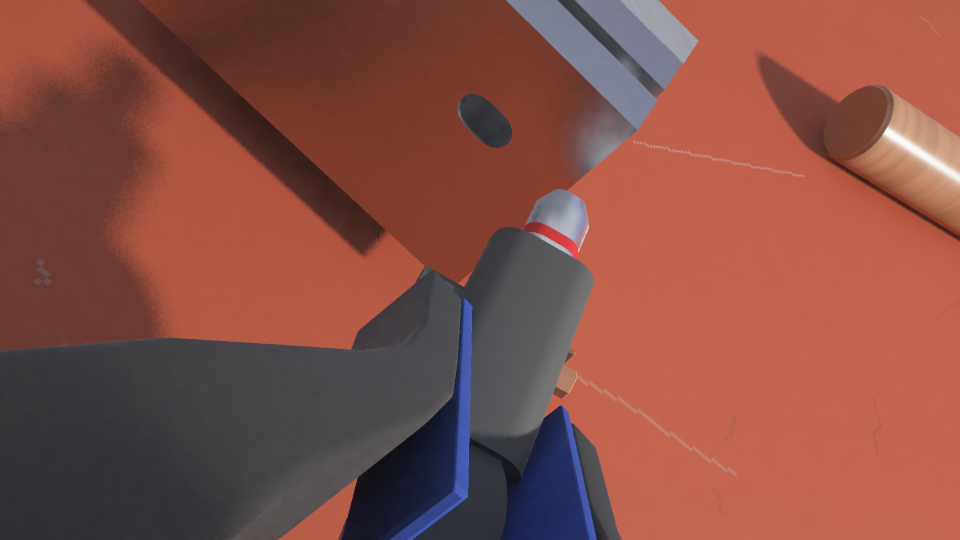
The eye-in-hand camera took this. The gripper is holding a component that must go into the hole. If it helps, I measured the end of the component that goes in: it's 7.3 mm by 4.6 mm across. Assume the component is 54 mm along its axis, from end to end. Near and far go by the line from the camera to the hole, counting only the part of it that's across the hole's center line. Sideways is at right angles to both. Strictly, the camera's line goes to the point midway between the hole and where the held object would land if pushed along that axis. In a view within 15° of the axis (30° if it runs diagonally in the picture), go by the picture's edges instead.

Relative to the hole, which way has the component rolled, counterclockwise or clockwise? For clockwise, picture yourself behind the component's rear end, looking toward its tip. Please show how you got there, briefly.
Across its tip, its midline runs from [552, 191] to [584, 210]
Matched to the hole, that would run from [554, 190] to [583, 211]
So it's rolled about 10° counterclockwise
Final answer: Counterclockwise
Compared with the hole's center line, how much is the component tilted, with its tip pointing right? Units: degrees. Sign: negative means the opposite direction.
-9
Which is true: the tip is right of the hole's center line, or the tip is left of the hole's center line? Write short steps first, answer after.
Tip at [568, 201], hole at [484, 121]
Gap along the axis ≈ 3.8 mm
Pushed straight in, it lands at [579, 185]
Its miss has a component of 114.0 px right
Scale that way ≈ 7.82 px/mm
Offset = 114.0 / 7.82 = 14.6 mm
Final answer: Right
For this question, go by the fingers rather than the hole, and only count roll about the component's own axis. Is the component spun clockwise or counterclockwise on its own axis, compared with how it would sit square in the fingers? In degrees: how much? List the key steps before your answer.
Across its tip, its midline runs from [552, 191] to [584, 210]
Square in the fingers, that would run from [555, 189] to [581, 212]
So it's rolled about 18° counterclockwise
Final answer: Counterclockwise, 18°
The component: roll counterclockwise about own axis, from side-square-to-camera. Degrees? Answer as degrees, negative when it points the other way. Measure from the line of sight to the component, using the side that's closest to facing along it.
-9
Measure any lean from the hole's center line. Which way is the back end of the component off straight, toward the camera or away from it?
Away from the camera, by 8°.
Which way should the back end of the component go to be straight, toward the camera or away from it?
Toward the camera, by 8°.
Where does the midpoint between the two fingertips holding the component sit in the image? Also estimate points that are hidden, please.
[479, 386]
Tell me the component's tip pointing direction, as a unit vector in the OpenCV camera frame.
[0.37, -0.74, 0.56]
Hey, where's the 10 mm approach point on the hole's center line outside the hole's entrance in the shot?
[448, 160]
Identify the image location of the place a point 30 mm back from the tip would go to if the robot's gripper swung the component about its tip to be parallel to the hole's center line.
[459, 357]
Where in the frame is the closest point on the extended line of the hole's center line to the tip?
[471, 135]
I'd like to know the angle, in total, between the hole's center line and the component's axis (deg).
12°
